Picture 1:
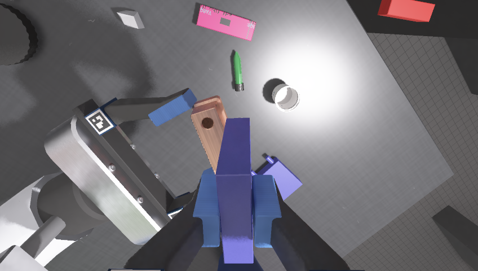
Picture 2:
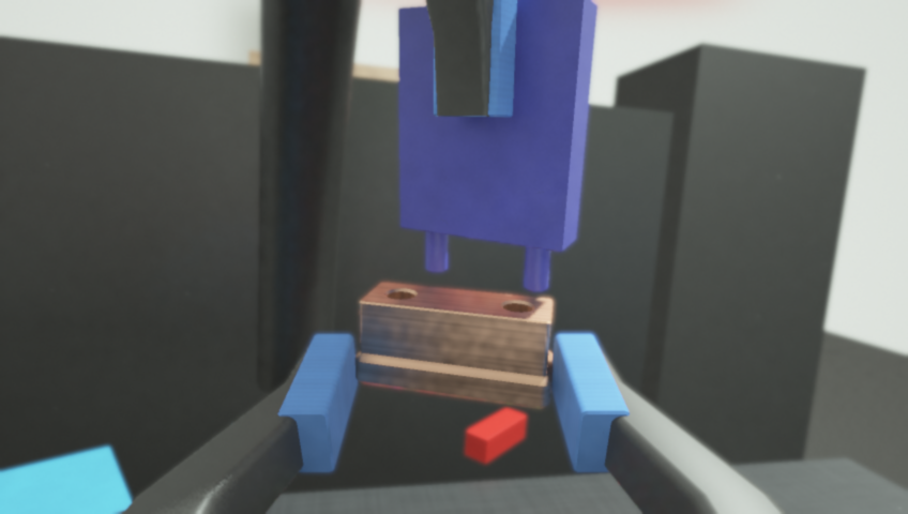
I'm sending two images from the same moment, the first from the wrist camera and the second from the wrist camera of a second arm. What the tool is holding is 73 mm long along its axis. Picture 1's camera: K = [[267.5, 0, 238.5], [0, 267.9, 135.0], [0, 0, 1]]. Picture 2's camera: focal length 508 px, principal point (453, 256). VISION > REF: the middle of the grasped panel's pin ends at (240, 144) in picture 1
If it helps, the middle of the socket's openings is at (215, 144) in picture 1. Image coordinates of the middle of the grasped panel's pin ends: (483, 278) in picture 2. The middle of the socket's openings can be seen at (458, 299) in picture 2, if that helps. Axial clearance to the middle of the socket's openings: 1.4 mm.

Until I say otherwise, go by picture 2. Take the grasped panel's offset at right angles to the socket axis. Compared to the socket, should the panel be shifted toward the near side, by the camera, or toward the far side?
Toward the near side, 15.1 mm.
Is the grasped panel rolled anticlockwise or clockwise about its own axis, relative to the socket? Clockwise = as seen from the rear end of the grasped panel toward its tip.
Clockwise
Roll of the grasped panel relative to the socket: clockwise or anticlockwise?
Clockwise
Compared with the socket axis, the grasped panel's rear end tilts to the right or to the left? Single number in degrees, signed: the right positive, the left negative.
-0.6
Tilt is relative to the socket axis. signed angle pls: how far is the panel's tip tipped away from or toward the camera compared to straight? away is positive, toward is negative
+2.0°
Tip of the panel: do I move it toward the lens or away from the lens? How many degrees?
Toward the lens, 2.0°
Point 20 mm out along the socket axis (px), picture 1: (213, 159)
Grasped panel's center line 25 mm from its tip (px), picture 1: (239, 163)
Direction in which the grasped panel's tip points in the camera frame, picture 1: [0.03, -0.43, 0.90]
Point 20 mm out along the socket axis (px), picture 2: (460, 226)
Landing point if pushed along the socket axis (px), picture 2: (483, 283)
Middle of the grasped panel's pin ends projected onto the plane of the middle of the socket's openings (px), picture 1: (240, 143)
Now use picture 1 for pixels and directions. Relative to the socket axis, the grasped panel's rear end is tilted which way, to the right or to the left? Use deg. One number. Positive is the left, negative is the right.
2.1
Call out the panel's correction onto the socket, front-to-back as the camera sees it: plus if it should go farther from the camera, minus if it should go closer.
+2.1 mm
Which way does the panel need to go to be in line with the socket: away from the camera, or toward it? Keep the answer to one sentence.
It needs to go away from the camera.
